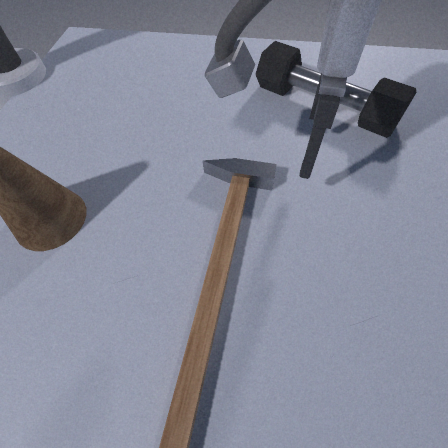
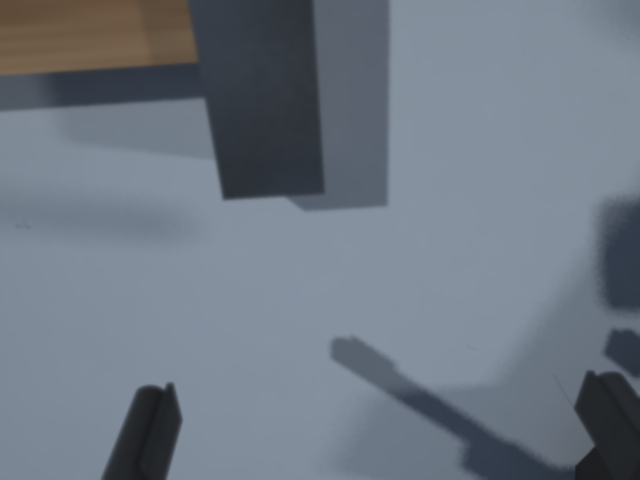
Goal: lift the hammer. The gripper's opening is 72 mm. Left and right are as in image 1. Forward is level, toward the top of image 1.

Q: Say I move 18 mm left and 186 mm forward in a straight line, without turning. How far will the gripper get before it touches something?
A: About 96 mm
